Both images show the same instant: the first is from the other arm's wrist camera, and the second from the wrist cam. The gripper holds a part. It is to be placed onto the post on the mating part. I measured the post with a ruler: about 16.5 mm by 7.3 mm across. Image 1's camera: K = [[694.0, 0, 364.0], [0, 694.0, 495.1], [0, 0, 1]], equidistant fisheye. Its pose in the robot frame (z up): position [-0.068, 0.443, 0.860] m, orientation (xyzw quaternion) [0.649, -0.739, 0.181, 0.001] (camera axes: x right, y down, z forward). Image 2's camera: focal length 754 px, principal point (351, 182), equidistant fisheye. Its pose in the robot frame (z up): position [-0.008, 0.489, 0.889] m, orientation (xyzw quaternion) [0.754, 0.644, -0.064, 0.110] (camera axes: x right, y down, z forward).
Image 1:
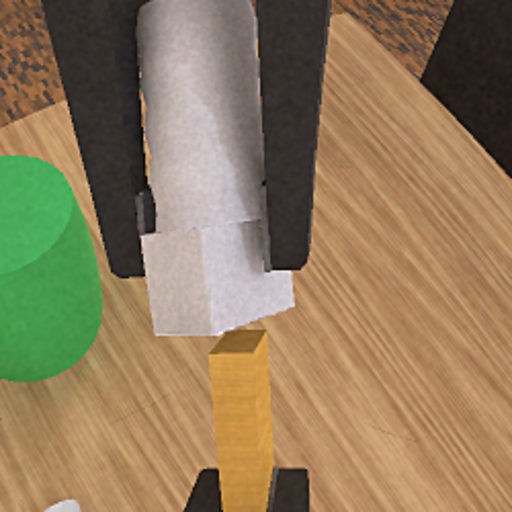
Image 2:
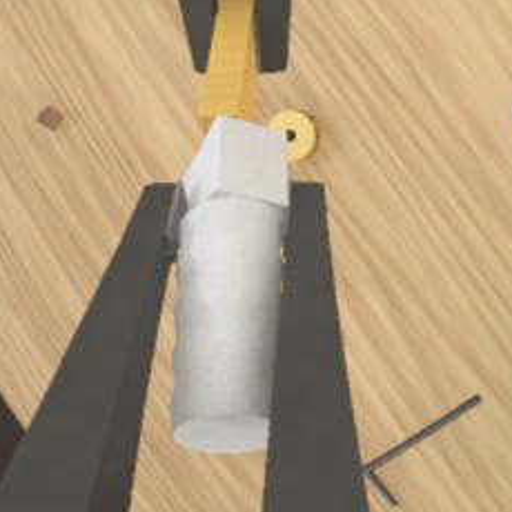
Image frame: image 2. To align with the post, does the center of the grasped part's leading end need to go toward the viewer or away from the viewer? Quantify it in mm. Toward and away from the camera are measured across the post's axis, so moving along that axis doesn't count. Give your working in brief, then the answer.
Image 2: leading end at (232, 159), post at (223, 144)
Image 1: leading end at (226, 320), post at (239, 340)
Let g be the gap along the axis, d the offset away from image 2's camera, and s the offset to the right in image 2
s ≈ 1.9 mm
In image 2 it looks 2.5 mm out along the axis: 0.77 g + 0.64 d - 0.01 s = 2.5
In image 1 it looks 3.7 mm out along the axis: 0.97 g + 0.22 d + 0.09 s = 3.7
Solving: g = 3.8 mm, d = -0.6 mm
Answer: Away, 0.6 mm

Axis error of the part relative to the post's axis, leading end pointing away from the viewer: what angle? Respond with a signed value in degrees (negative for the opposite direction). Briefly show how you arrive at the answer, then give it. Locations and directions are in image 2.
If it were straight, the part would be seen about 51° from end-on
It's seen about 51° from end-on
Its tail end leans 51 - 51 = 0°
Answer: 0

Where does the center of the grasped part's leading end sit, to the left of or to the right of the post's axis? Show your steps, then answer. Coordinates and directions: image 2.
Leading end at (232, 159), post at (223, 144)
Gap along the axis ≈ 3.7 mm
Pushed straight on, it lands at (233, 144)
Its miss has a component of 10.0 px to the right
Scale that way ≈ 5.15 px/mm
Offset = 10.0 / 5.15 = 1.9 mm
Answer: Right

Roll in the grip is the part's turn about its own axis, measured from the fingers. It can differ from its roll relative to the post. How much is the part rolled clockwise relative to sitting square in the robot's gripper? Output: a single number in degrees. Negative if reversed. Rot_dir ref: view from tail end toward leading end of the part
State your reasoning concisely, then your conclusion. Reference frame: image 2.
Across its leading end, its midline runs from (198, 150) to (265, 167)
Square in the fingers, that would run from (196, 161) to (267, 156)
So it's rolled about 28° clockwise
Answer: 28

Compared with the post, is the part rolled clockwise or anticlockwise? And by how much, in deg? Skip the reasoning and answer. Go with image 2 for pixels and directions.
Clockwise, 28 degrees

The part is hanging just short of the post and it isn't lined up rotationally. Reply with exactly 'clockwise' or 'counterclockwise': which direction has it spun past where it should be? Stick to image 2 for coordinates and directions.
clockwise
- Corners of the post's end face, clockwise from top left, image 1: (227, 330), (267, 329), (253, 352), (208, 354)
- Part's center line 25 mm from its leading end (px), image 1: (210, 174)
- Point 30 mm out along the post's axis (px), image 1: (232, 164)
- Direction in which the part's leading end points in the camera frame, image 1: [0.07, 0.90, 0.43]
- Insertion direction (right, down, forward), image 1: [0.00, 0.89, 0.45]
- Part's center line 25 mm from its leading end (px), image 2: (229, 273)
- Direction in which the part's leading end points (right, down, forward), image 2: [-0.07, -0.80, 0.60]
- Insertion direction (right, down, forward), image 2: [0.00, -0.79, 0.61]
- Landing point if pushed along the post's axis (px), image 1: (228, 341)
